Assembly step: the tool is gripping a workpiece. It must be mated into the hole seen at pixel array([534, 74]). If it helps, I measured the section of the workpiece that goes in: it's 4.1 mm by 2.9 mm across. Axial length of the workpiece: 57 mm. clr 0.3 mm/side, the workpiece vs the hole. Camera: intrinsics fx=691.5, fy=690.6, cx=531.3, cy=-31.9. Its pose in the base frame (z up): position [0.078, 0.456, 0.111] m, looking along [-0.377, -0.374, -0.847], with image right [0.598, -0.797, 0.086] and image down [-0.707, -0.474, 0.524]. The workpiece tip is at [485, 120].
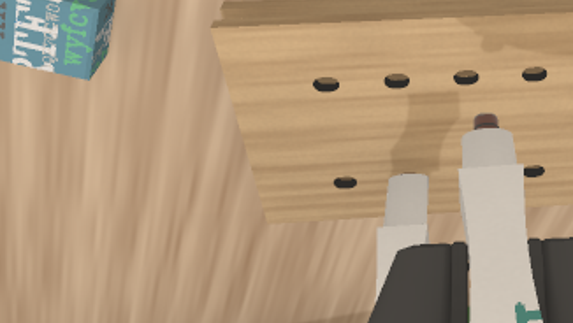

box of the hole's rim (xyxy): [522, 67, 547, 81]
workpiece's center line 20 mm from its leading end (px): [492, 190]
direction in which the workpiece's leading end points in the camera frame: [-0.11, -0.27, 0.96]
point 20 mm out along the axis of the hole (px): [545, 156]

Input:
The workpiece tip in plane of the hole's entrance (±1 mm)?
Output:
no
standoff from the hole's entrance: 13.1 mm
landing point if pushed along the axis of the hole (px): [483, 69]
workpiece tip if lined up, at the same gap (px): [541, 125]

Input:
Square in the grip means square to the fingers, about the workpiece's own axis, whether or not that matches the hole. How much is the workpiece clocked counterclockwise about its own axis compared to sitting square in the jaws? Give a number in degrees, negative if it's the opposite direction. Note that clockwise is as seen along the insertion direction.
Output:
+1

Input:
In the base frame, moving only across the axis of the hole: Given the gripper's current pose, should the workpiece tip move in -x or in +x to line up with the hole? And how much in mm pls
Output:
+x, 4.1 mm

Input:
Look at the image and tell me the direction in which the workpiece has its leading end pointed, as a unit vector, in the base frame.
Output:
[-0.24, -0.14, -0.96]

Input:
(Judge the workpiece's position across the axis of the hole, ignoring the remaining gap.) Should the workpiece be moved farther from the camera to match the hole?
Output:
Yes

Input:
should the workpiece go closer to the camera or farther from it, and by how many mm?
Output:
farther from the camera, 2.4 mm

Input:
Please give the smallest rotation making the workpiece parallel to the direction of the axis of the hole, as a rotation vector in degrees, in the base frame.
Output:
[8, -14, 0]

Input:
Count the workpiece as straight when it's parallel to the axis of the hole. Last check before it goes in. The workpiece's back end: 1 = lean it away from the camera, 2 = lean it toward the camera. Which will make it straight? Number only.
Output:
1

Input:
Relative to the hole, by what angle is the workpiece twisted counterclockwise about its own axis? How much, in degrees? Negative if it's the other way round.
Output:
0

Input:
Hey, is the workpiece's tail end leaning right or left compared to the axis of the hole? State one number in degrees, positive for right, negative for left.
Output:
+2

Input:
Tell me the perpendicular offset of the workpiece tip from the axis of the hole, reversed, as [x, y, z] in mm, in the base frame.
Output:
[4.1, -8.6, 0.0]

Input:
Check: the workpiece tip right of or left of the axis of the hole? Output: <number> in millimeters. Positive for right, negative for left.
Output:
-9.2

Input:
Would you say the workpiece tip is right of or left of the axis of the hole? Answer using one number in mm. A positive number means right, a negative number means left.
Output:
-9.2
